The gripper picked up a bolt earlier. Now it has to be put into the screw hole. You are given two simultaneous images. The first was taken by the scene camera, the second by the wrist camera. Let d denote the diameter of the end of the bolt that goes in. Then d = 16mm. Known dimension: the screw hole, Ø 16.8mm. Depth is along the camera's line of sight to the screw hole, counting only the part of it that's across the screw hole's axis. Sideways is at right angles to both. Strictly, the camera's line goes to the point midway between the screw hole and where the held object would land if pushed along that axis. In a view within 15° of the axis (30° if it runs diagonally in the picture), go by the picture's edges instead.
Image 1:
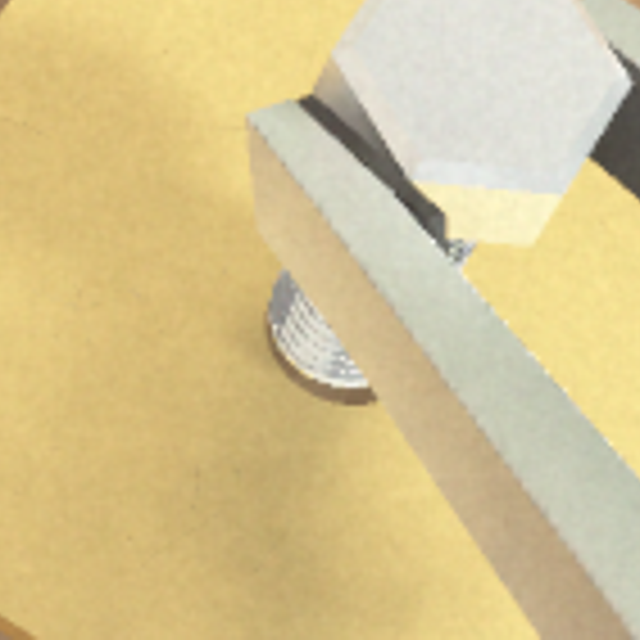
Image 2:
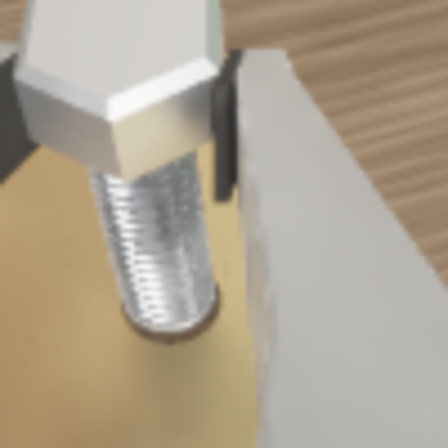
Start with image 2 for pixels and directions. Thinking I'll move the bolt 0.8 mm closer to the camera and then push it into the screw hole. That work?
Yes. It's already straight, so go ahead.
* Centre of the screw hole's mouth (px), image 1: (344, 331)
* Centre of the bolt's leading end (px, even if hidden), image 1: (340, 321)
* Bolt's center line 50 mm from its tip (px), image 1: (454, 116)
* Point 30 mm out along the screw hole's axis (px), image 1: (408, 207)
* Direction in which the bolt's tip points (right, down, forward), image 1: [-0.09, 0.53, 0.84]
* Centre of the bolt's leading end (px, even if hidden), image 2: (168, 293)
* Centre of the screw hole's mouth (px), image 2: (171, 301)
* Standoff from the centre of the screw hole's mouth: 1.3 mm
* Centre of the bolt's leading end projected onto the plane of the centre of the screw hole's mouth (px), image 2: (169, 297)
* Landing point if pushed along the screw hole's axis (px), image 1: (338, 326)
